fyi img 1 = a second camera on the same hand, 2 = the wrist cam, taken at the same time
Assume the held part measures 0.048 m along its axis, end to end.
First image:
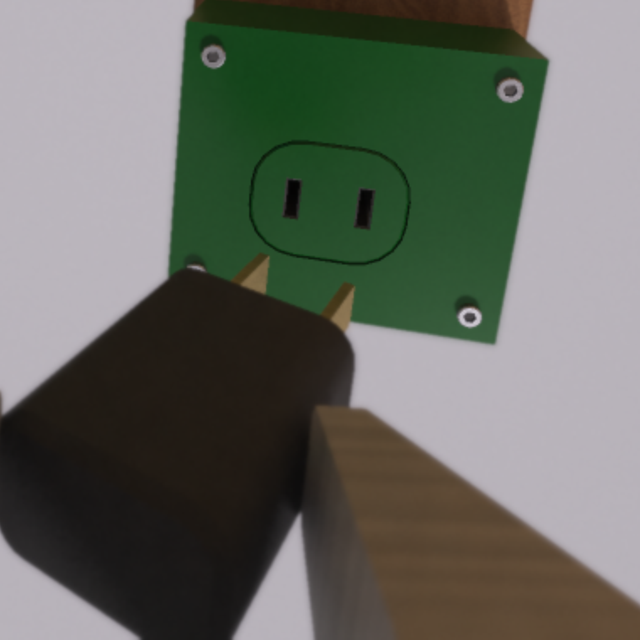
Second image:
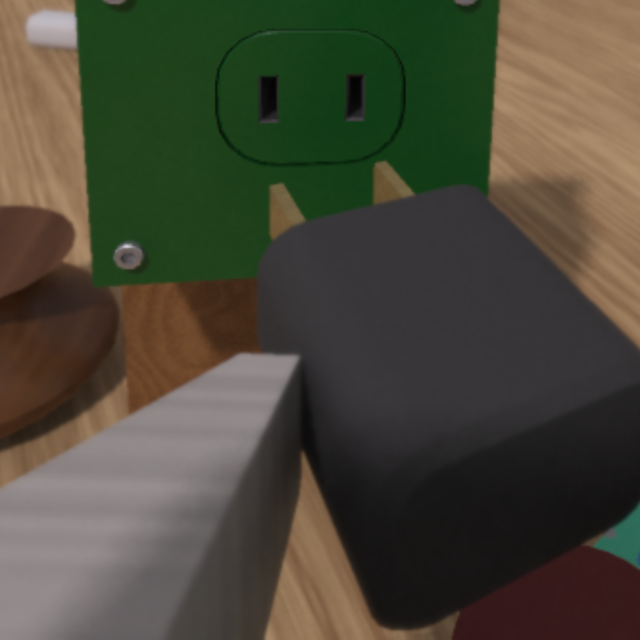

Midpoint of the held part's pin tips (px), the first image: (304, 287)
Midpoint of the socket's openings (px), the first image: (328, 203)
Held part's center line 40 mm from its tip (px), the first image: (144, 481)
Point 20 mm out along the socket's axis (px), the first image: (328, 261)
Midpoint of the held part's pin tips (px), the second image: (328, 195)
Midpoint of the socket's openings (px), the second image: (312, 98)
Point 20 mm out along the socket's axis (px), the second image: (304, 162)
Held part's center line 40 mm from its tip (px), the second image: (488, 426)
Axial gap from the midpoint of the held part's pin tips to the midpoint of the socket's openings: 28.2 mm
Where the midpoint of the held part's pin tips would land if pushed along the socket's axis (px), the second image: (335, 99)
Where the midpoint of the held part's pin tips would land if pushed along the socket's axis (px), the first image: (309, 200)
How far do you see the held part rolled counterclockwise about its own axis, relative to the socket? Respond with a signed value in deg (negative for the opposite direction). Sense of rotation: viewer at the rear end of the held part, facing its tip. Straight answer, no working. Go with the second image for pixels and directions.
0.0
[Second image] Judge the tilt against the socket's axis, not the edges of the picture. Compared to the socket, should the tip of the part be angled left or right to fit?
Right.
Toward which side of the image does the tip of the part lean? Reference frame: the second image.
Left
